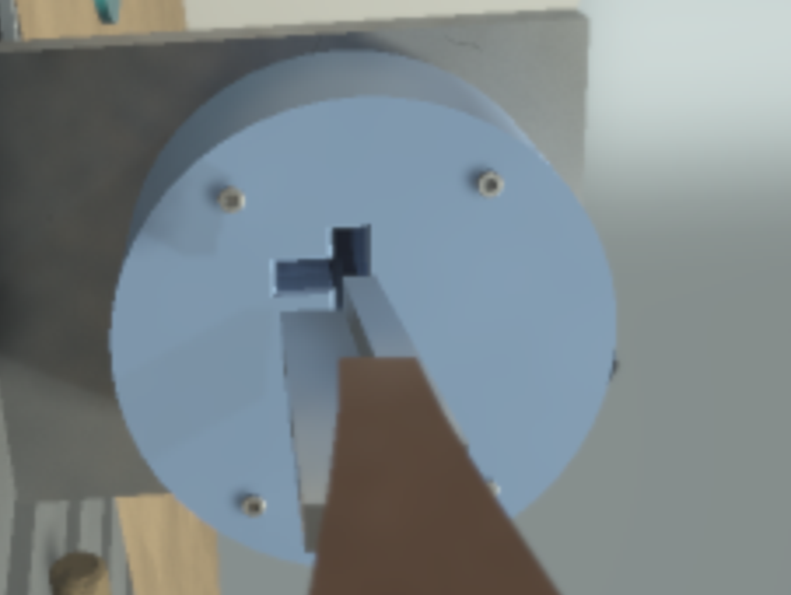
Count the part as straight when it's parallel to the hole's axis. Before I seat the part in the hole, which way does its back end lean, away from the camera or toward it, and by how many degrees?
Toward the camera, by 9.8 degrees.
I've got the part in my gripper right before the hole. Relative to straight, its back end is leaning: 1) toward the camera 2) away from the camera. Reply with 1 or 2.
1
